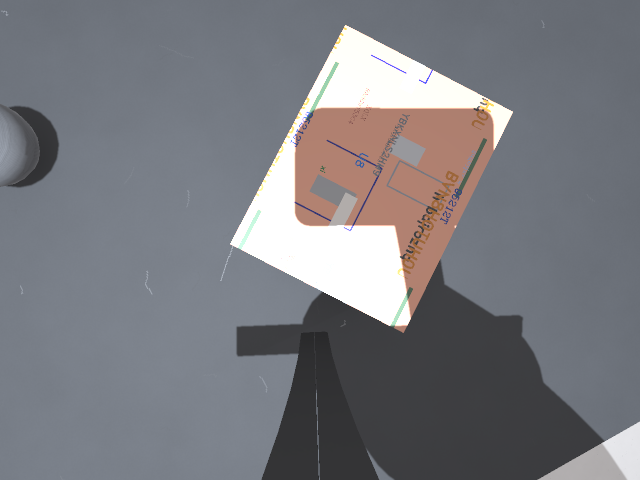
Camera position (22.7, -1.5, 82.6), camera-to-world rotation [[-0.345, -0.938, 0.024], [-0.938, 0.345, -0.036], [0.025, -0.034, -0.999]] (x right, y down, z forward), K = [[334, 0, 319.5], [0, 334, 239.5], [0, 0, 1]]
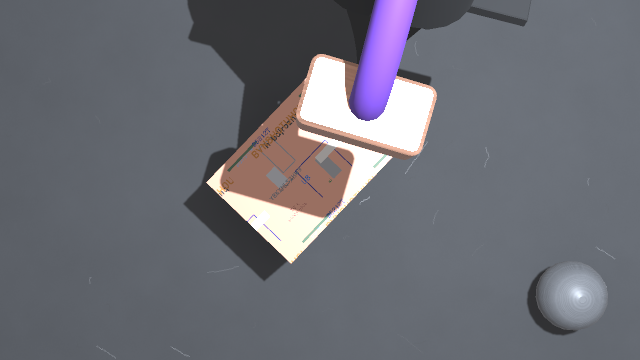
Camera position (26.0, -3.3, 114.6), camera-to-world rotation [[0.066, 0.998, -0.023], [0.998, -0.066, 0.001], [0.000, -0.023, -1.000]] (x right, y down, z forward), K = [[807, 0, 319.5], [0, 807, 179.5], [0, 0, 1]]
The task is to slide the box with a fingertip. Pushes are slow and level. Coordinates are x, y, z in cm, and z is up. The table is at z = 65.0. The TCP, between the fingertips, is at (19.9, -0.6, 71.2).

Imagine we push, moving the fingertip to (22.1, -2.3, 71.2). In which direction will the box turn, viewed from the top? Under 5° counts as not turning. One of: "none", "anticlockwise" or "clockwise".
none

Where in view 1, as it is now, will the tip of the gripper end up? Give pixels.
(341, 259)

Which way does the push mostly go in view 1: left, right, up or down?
up

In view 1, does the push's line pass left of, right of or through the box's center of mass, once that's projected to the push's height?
Through it
